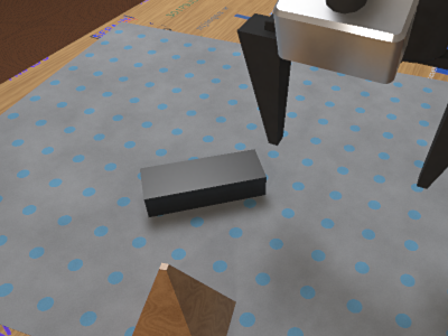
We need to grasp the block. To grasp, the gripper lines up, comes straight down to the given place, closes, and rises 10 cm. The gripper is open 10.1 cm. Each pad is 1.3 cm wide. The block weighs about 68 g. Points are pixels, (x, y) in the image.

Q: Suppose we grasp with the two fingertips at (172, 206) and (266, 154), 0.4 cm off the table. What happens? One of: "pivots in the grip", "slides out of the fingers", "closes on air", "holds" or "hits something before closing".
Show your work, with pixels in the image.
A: Way in: a finger hits the block at (172, 194).
Answer: hits something before closing
